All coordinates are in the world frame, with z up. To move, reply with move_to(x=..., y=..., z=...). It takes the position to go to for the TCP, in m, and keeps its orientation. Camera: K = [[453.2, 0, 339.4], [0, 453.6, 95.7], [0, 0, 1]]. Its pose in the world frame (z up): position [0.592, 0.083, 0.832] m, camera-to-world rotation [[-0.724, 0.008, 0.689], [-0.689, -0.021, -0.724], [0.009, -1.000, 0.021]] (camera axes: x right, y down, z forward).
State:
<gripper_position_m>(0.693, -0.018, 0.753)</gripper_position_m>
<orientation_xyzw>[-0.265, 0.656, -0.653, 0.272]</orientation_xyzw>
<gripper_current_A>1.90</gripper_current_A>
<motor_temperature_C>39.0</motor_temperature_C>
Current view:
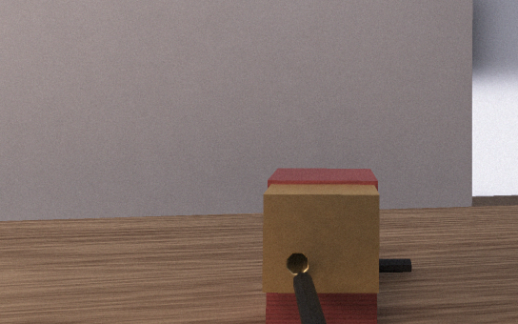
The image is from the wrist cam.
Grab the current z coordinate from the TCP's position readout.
0.753 m

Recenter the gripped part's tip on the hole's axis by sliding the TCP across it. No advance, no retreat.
move_to(x=0.695, y=-0.016, z=0.759)
